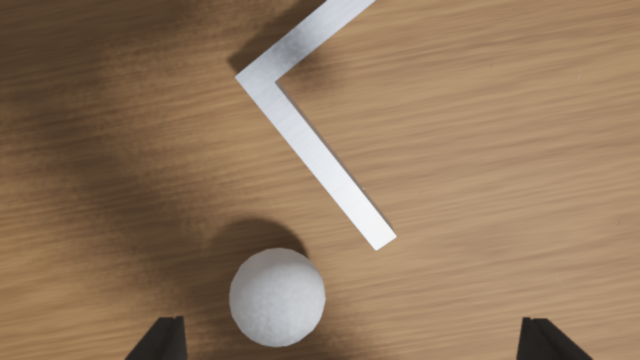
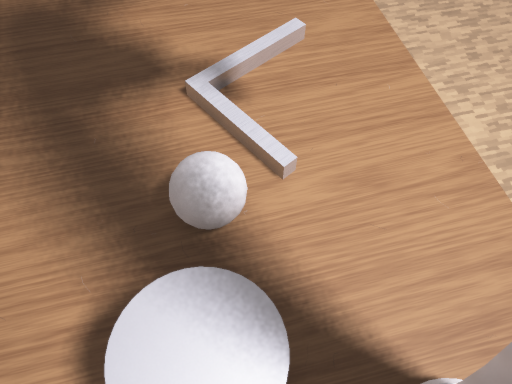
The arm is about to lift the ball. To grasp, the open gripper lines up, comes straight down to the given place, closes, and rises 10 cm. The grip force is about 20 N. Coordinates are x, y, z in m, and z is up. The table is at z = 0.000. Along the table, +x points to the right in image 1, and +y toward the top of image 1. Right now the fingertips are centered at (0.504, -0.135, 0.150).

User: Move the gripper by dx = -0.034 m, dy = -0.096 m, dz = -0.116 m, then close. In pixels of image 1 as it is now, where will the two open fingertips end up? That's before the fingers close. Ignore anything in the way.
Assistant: (195, 350) and (363, 350)

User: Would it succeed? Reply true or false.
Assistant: false
